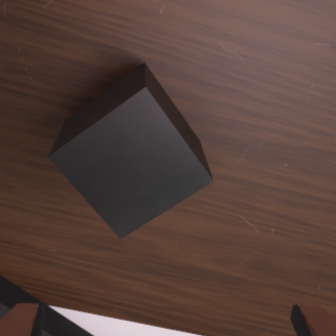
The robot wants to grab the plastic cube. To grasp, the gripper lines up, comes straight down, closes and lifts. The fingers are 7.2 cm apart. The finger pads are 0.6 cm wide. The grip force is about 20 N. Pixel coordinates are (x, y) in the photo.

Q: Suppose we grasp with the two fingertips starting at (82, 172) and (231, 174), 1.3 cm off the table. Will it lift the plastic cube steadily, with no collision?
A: No.
